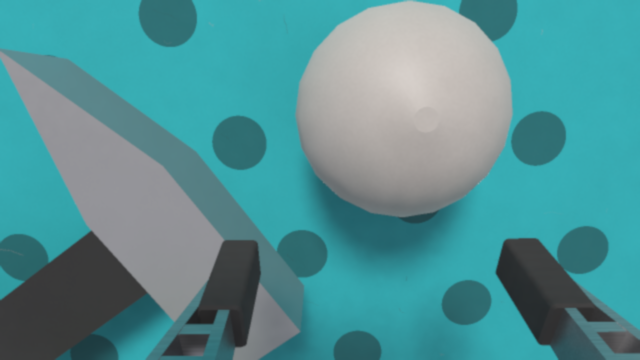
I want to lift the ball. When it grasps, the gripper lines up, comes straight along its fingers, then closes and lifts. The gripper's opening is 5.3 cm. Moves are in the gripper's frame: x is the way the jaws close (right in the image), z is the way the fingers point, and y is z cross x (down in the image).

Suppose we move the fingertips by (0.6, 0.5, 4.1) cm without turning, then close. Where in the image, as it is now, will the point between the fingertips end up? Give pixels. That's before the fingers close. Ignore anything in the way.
(379, 190)

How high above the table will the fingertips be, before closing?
2.2 cm

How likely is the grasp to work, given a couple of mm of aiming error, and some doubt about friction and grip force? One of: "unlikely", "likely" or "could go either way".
unlikely
